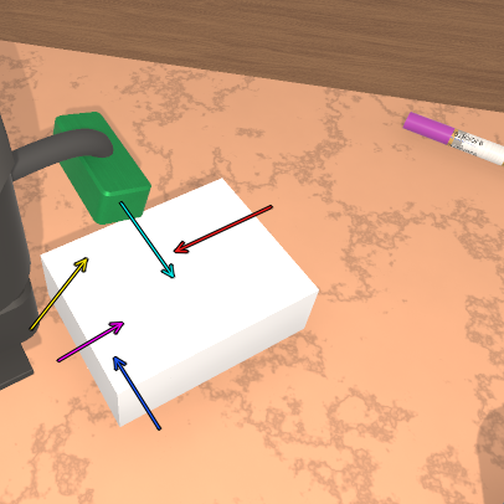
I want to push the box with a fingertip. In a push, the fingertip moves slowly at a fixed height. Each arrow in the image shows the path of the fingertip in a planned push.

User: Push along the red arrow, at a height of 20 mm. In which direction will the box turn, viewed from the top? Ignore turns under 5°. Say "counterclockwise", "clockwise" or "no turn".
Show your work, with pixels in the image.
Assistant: The push goes from (270, 206) to (175, 251).
In the image, it goes mostly left.
The center of mass is at (175, 292). Projected to the push's height, it's at (174, 296).
The push's line passes above the center of mass.
Pushing left, above the center of mass, turns it counterclockwise.
Answer: counterclockwise
